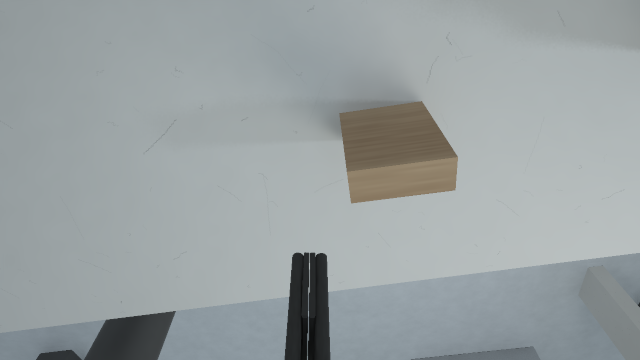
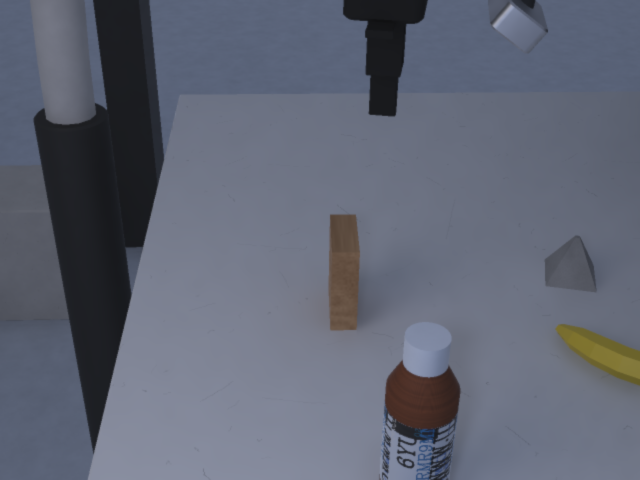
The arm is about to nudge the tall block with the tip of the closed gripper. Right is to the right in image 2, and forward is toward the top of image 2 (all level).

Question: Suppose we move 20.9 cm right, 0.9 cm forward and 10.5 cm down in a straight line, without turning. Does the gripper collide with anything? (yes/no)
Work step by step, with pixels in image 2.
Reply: Path of the gripper's tip: (382, 113) to (606, 219)
Height above the table: 16.7 cm to 6.2 cm
Nothing is in the way.
Answer: no
